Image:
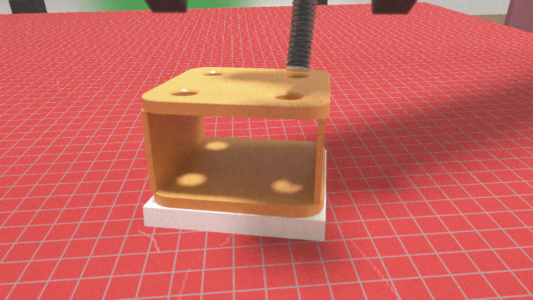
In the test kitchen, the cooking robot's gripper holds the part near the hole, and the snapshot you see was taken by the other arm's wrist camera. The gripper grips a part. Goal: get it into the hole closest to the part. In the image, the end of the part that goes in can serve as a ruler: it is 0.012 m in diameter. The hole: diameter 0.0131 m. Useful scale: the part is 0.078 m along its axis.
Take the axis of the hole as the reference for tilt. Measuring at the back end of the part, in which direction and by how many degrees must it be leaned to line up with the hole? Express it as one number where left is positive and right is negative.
+5°

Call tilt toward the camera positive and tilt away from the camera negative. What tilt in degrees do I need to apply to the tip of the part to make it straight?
-17°

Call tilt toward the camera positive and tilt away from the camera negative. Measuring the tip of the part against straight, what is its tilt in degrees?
+17°

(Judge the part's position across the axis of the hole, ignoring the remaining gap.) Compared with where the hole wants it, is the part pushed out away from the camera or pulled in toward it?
Pushed out

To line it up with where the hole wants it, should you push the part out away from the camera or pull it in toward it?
Pull in

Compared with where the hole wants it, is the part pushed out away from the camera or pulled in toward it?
Pushed out

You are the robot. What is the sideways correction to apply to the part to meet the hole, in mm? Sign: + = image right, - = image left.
-3.9 mm
